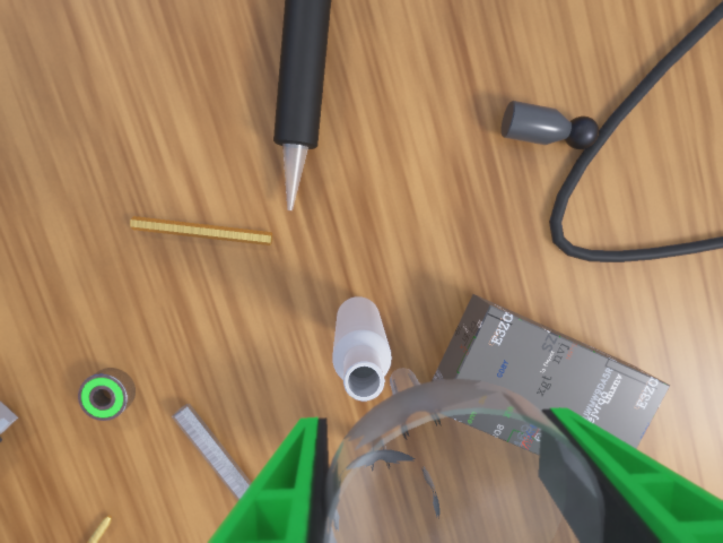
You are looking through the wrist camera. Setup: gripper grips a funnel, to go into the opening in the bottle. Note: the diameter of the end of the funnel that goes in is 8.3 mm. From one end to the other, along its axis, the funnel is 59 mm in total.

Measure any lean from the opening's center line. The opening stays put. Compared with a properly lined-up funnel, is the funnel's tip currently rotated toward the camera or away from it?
The tip is rotated 3° toward the camera.
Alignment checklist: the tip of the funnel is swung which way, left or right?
left
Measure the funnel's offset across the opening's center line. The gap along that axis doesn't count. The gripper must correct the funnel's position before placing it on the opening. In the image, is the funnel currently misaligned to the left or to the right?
To the right
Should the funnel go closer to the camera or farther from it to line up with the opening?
Farther
